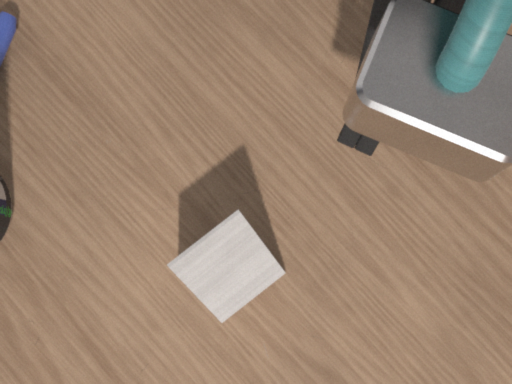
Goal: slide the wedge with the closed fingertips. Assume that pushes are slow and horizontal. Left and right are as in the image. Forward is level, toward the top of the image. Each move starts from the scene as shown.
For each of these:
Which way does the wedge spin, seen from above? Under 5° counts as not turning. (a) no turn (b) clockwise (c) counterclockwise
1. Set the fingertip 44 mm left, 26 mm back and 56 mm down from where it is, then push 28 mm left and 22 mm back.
c
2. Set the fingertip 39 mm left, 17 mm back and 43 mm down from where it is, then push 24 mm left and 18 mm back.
c
